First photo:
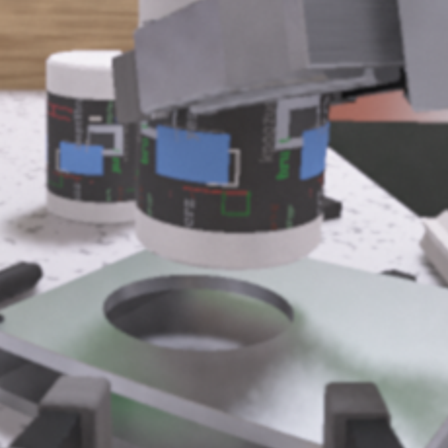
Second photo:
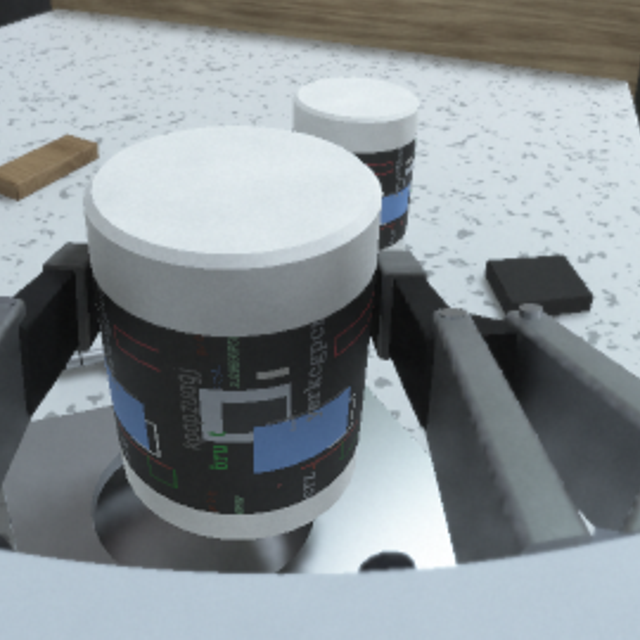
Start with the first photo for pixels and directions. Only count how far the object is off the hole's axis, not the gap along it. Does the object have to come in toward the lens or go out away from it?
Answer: in
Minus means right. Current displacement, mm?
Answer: -9.2 mm
